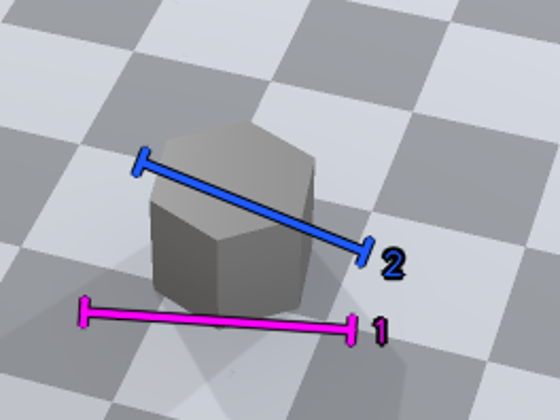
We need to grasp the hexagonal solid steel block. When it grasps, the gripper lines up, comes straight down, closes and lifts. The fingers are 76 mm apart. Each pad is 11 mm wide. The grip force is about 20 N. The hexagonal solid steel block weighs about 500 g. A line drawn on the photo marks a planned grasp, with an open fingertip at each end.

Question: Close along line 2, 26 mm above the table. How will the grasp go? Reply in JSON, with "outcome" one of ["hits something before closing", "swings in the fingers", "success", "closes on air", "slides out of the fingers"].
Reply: {"outcome": "success"}
